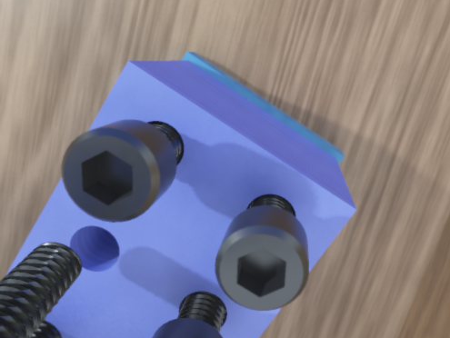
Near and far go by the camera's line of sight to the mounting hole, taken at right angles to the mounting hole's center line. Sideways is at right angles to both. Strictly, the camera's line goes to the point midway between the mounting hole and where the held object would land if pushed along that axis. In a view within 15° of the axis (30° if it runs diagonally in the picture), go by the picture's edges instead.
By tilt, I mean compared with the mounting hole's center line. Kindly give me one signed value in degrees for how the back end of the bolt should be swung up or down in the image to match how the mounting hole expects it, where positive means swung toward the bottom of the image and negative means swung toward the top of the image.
-6°
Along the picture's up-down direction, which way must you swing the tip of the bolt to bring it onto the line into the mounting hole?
Downward
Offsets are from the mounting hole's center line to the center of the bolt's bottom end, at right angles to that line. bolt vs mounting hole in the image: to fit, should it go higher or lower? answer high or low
low
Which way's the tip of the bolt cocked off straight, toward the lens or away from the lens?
Toward
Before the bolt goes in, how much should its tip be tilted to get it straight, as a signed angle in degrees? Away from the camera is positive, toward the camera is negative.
+6°
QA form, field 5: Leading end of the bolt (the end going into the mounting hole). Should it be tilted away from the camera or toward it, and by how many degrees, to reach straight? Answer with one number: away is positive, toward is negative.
6°
